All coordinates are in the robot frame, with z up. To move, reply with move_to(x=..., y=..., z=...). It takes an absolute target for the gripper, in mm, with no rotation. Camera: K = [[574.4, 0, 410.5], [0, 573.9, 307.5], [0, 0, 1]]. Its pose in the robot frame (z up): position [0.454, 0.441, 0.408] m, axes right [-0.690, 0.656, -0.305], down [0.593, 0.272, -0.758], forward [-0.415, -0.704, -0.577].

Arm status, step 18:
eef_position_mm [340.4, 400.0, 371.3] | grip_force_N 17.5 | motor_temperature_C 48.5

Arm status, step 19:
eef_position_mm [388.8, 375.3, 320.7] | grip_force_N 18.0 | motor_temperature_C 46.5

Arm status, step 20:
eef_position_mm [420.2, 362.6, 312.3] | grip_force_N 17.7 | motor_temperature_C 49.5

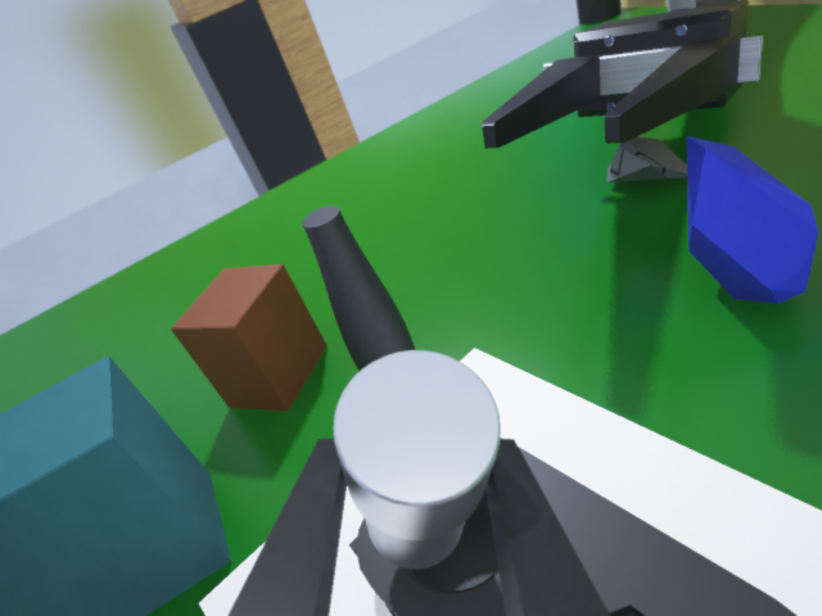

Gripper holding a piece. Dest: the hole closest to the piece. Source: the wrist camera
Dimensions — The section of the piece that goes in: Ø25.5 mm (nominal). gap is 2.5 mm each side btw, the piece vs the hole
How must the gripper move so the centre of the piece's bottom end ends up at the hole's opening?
move_to(x=414.1, y=368.8, z=303.5)

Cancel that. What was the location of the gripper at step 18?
[340.4, 400.0, 371.3]
